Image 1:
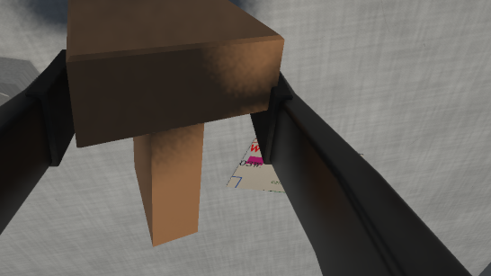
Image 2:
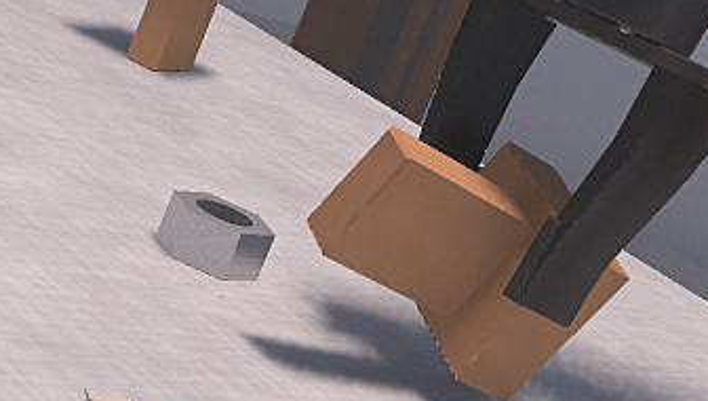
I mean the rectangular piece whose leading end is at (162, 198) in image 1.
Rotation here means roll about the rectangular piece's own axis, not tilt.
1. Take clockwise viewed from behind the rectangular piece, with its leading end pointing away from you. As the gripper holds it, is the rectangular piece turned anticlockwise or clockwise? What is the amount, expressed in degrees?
anticlockwise, 18°
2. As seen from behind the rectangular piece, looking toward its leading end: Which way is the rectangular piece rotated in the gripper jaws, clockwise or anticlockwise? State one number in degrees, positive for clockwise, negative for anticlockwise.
-18
